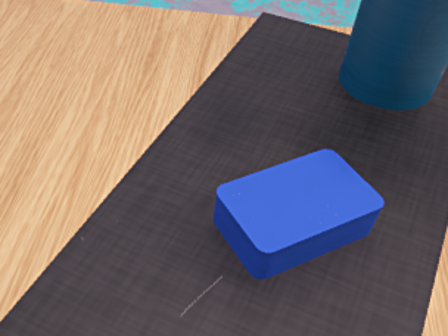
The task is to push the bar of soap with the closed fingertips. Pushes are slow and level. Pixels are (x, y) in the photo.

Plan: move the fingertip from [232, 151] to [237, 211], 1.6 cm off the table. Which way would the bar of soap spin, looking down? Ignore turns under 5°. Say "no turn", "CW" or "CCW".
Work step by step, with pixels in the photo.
In the photo, it goes mostly down.
The center of mass is at [295, 210].
The push's line passes left of the center of mass.
Pushing down, left of the center of mass, turns it counterclockwise.
Answer: CCW
